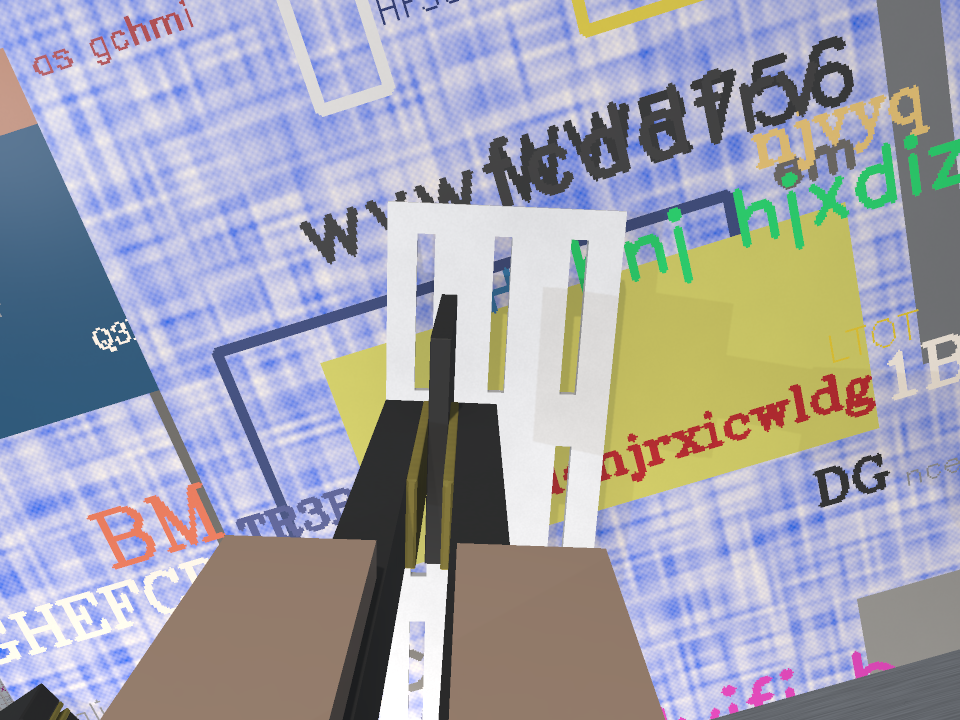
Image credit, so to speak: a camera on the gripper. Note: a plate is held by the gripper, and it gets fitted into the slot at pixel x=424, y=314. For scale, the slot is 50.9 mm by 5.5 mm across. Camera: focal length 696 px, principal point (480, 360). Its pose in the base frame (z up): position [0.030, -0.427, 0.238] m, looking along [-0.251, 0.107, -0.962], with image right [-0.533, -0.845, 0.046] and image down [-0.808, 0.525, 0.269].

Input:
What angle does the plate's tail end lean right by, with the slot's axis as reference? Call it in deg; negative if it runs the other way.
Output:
-2
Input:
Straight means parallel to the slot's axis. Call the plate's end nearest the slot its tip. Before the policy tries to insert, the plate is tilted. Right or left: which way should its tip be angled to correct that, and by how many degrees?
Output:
Left, 2 degrees
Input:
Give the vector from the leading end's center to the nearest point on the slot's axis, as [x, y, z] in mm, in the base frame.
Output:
[13.6, -0.3, 0.0]
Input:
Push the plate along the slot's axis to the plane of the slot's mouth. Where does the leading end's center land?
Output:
(446, 349)
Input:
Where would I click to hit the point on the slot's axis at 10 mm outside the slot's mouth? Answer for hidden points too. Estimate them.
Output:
(423, 321)
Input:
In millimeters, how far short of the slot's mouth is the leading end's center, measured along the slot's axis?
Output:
Can't tell exactly when looking along the axis: roughly 32 to 55 mm. A side view would help.
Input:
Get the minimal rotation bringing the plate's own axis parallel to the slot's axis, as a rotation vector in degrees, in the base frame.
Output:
[2, -1, 0]
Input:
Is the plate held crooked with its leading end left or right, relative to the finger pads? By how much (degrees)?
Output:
0°
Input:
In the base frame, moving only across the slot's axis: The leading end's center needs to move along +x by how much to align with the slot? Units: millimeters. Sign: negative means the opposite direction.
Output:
13.6
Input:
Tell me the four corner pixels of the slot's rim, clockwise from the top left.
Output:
(417, 233), (435, 234), (431, 390), (414, 390)
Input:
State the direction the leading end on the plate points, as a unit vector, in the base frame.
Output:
[-0.02, -0.03, -1.00]
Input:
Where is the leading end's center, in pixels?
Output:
(446, 384)
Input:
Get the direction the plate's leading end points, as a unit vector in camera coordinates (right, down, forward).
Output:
[-0.01, -0.26, 0.96]
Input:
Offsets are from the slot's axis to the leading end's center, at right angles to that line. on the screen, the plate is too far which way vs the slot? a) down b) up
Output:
a
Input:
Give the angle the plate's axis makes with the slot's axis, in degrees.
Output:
2°
